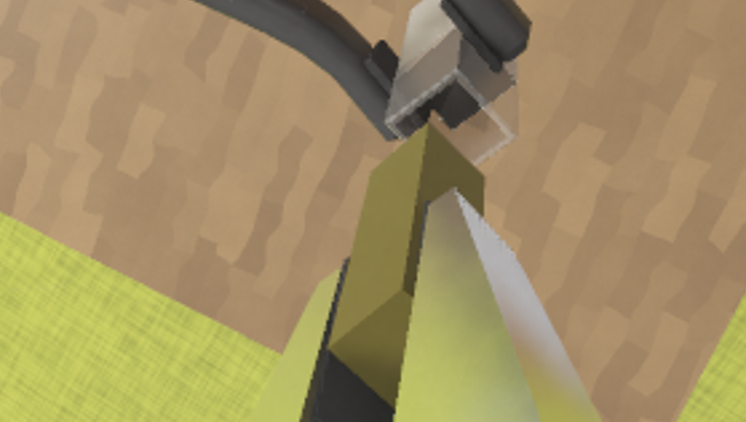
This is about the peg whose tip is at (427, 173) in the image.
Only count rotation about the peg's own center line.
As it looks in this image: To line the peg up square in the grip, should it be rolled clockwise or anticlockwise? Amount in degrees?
4 degrees clockwise

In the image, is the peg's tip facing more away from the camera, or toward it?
away

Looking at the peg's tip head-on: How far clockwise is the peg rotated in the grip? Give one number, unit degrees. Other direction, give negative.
4
